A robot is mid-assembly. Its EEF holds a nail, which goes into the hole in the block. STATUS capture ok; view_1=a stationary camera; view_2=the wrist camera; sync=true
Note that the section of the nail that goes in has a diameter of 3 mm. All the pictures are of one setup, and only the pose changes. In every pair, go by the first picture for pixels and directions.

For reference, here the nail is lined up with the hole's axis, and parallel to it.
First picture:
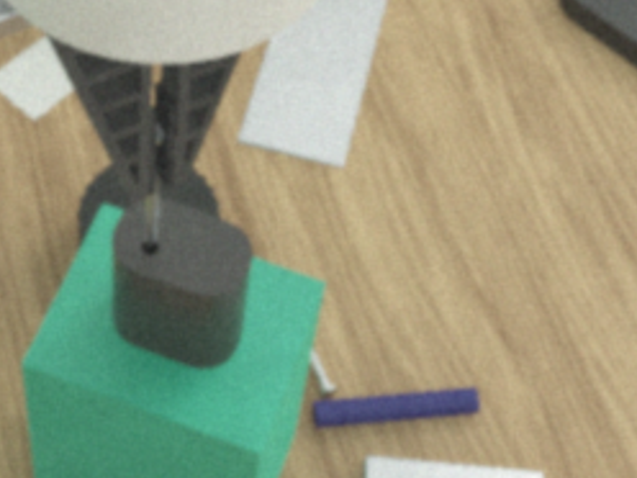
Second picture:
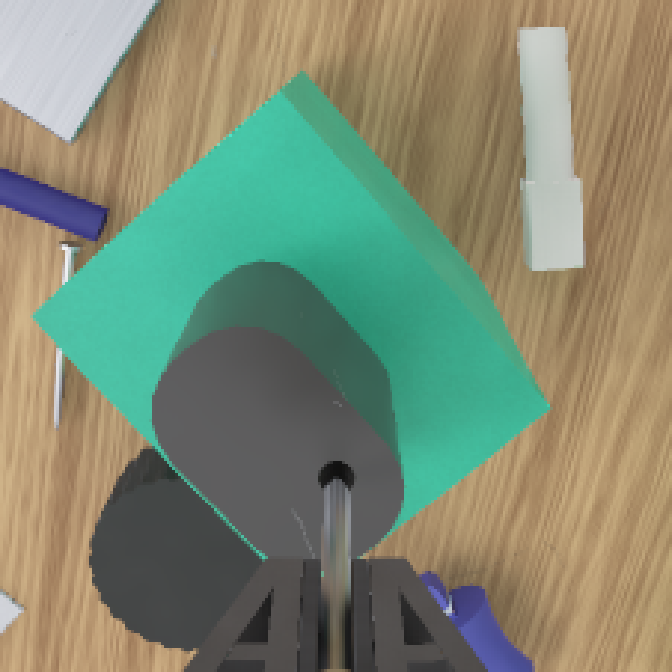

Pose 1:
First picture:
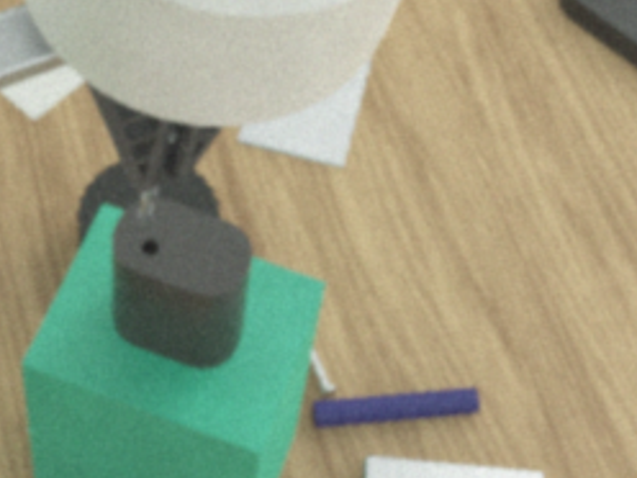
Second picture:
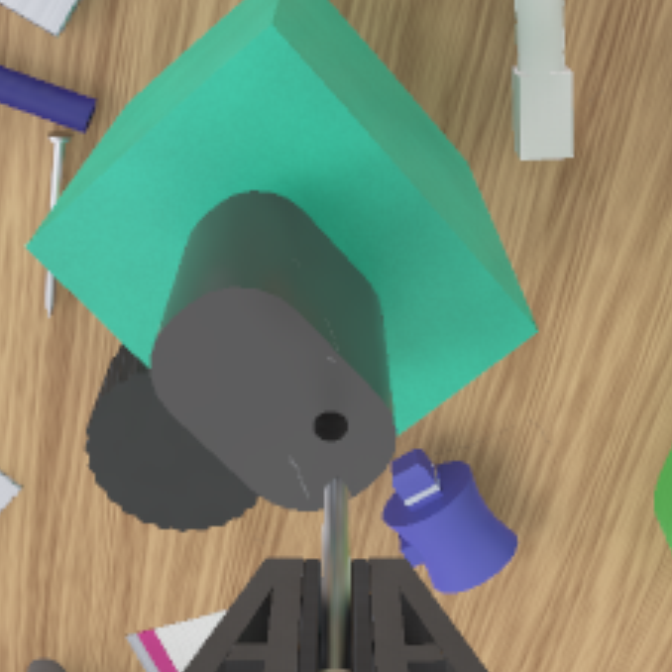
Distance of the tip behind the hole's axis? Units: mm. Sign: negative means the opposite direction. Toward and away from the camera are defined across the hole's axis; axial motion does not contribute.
2.4

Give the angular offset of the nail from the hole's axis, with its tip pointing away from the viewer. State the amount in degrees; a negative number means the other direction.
8.2

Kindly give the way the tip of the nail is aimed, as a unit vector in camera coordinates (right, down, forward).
[-0.15, 0.50, 0.85]

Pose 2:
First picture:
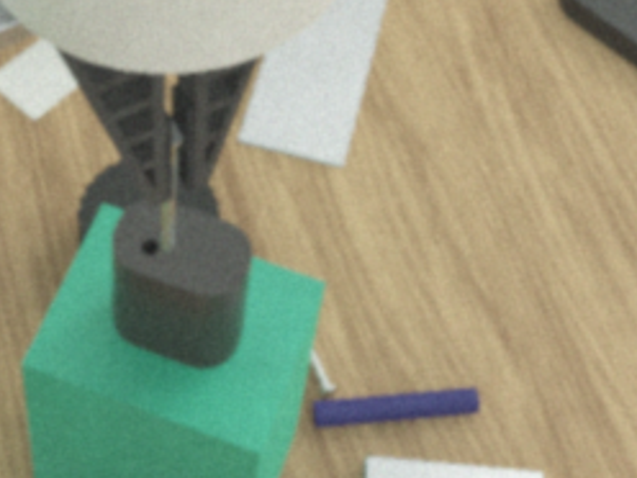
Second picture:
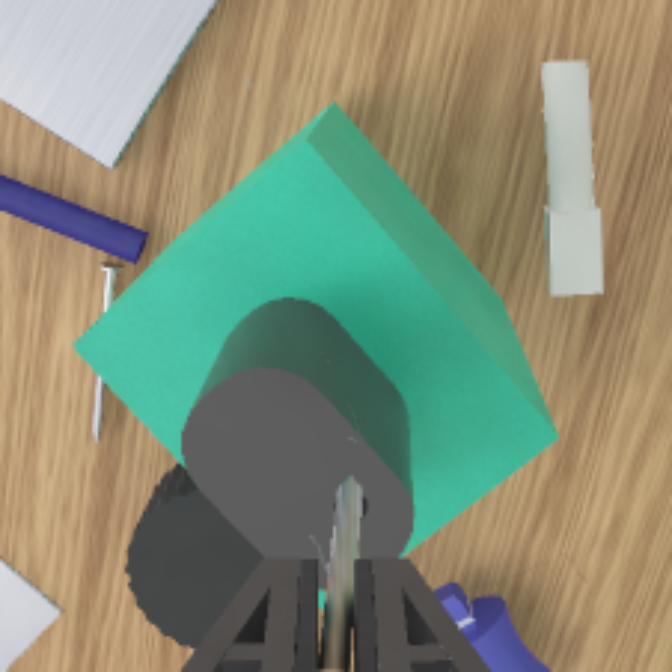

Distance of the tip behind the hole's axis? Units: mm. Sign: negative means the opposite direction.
-7.7

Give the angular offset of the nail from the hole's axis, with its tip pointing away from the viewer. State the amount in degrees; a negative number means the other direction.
-0.3

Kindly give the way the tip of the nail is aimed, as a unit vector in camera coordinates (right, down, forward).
[-0.06, 0.63, 0.78]
